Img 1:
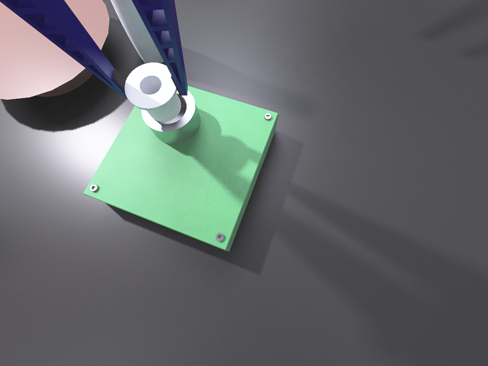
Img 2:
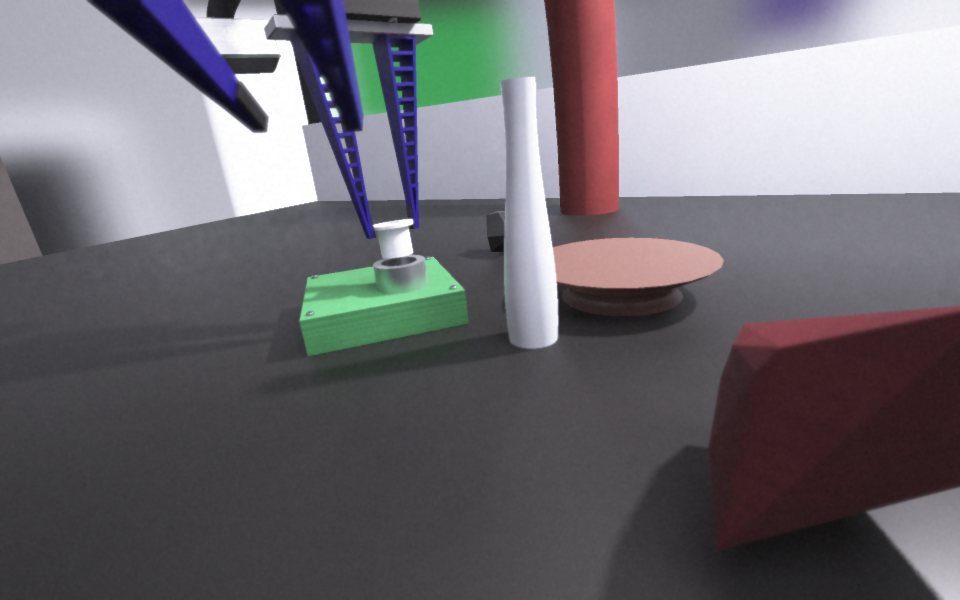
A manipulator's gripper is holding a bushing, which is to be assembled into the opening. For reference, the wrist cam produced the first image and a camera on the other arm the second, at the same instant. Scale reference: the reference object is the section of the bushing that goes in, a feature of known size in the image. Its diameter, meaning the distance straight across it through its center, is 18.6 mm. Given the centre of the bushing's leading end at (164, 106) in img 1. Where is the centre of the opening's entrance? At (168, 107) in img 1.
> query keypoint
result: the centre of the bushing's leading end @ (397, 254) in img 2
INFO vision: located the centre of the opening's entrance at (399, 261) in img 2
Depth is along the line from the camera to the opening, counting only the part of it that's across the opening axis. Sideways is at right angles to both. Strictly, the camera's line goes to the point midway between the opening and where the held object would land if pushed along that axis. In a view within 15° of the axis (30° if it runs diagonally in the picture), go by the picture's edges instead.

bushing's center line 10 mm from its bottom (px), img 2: (394, 238)
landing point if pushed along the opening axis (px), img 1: (166, 110)
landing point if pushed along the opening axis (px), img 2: (398, 260)
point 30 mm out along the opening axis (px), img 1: (146, 68)
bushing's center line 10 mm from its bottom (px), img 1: (157, 96)
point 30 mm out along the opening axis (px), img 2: (391, 211)
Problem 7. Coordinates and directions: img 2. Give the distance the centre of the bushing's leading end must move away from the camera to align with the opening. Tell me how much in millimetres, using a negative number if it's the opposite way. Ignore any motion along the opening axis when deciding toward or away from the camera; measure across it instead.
-2.0
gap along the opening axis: 3.7 mm
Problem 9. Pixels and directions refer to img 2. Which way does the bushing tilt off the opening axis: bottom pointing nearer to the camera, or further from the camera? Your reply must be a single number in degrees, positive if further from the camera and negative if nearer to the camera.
-4
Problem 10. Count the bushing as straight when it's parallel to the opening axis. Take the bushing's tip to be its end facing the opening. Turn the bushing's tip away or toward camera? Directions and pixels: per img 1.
toward
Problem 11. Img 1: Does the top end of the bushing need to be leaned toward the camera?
No
